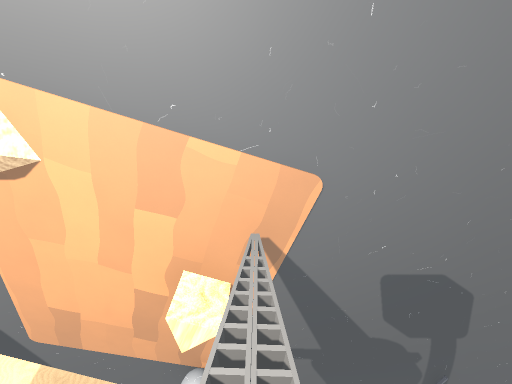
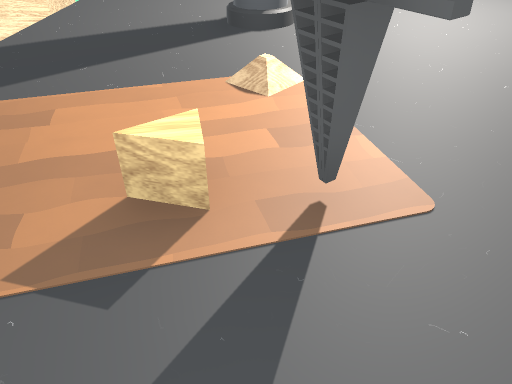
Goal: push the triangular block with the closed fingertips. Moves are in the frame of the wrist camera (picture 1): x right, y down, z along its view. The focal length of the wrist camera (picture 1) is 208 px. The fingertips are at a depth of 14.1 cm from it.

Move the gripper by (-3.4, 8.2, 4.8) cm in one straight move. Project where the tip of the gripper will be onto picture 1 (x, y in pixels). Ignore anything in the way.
(217, 316)

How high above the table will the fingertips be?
0.8 cm

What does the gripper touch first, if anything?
The triangular block
